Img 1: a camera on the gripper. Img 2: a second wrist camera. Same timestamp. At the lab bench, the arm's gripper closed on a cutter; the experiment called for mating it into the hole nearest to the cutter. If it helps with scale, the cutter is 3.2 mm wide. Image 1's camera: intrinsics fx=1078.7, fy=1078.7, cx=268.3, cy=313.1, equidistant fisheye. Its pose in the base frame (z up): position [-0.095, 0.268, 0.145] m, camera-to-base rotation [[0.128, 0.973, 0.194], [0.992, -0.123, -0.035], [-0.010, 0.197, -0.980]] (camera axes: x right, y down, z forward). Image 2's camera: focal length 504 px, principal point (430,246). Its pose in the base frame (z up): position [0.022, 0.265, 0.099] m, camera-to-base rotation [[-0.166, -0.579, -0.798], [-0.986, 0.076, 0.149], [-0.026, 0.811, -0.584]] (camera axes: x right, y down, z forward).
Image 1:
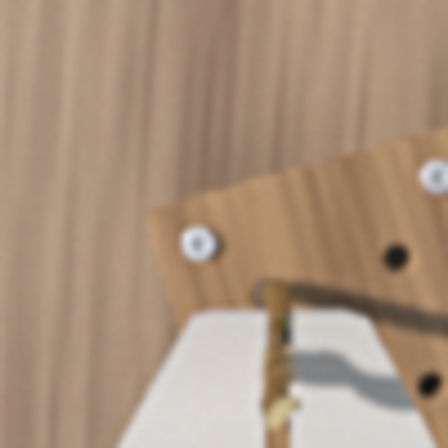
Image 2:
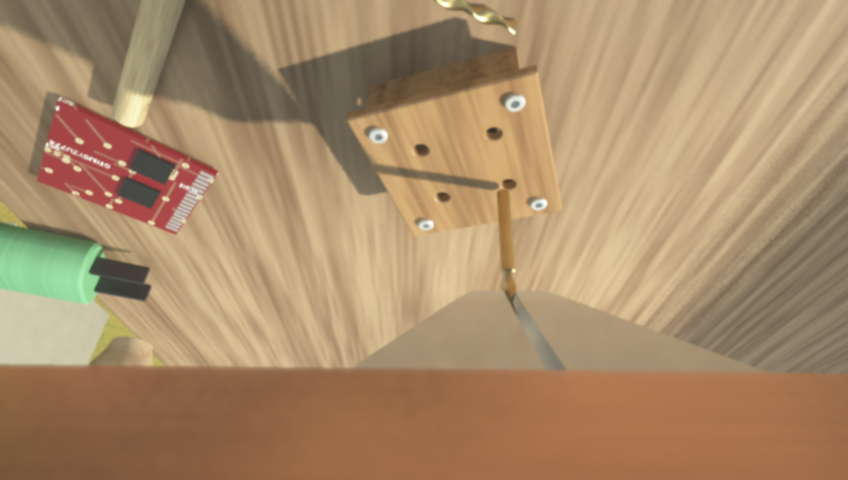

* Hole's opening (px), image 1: (266,295)
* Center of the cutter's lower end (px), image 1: (277,289)
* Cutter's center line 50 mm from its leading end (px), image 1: (280,402)
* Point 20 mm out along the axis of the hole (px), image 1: (264,329)
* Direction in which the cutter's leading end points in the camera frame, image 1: [0.00, -0.20, 0.98]
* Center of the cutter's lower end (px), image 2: (502,192)
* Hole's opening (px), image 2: (508,184)
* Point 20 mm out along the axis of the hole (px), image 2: (514,250)
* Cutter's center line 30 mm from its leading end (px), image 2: (509,298)
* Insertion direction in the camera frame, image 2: [0.03, -0.81, 0.58]
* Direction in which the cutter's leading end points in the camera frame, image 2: [0.03, -0.81, 0.58]
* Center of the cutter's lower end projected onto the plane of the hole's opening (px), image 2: (502,187)
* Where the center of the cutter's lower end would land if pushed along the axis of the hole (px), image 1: (277,287)
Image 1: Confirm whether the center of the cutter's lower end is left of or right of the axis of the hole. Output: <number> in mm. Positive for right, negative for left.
1.3
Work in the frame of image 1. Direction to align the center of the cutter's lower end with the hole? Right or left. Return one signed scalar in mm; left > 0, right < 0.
1.3
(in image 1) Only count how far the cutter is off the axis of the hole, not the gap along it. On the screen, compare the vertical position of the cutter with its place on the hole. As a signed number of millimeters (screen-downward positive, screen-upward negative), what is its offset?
-1.0 mm
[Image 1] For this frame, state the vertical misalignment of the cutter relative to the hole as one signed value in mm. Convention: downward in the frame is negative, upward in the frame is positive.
+1.0 mm
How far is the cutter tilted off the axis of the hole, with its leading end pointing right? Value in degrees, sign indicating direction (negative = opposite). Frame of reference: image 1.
0
